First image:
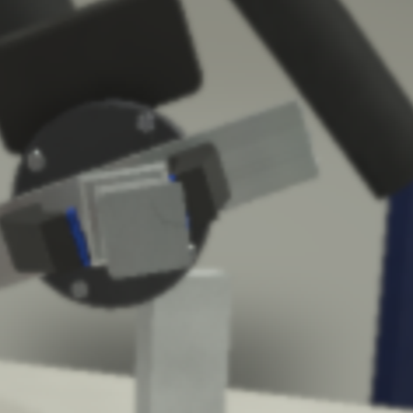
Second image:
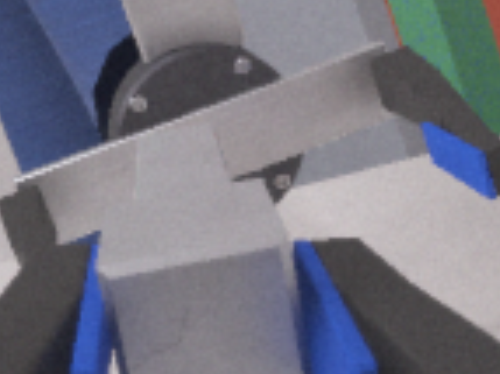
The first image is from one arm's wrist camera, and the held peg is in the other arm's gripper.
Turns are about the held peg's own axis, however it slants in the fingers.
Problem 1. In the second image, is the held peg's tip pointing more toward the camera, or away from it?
Away

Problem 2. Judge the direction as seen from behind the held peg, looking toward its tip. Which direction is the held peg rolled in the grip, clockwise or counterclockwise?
Counterclockwise

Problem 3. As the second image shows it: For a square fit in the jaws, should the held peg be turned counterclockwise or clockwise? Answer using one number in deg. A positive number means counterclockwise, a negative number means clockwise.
-10
